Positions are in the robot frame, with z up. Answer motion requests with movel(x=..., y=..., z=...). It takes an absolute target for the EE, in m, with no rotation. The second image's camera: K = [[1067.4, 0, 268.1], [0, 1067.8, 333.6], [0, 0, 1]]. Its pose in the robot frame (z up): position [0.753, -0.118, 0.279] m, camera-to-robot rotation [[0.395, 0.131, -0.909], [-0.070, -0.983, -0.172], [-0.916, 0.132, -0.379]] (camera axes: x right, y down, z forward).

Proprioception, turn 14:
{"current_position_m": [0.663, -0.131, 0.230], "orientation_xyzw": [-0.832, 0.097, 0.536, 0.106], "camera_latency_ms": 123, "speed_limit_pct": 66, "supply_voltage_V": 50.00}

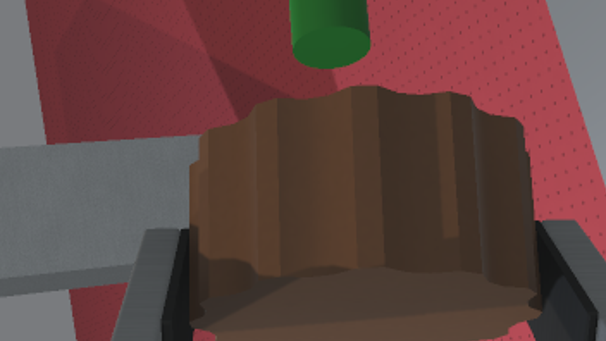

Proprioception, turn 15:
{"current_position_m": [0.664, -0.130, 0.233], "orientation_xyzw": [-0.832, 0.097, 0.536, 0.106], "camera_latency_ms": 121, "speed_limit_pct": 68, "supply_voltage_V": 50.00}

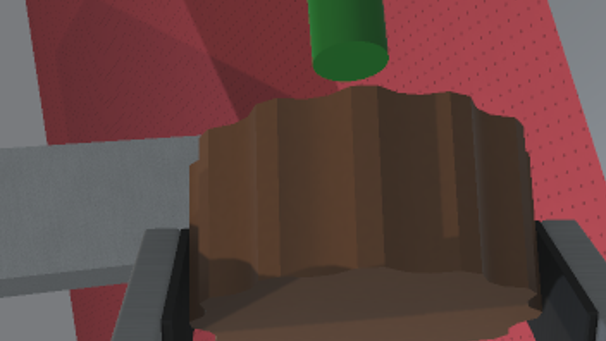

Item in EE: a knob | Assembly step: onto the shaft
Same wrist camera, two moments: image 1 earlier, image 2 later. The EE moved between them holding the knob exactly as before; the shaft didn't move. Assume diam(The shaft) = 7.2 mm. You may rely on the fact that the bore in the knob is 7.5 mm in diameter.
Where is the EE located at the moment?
[0.664, -0.130, 0.233]
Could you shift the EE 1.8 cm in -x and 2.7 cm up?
movel(x=0.646, y=-0.130, z=0.260)
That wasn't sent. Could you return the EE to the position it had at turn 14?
movel(x=0.663, y=-0.131, z=0.230)
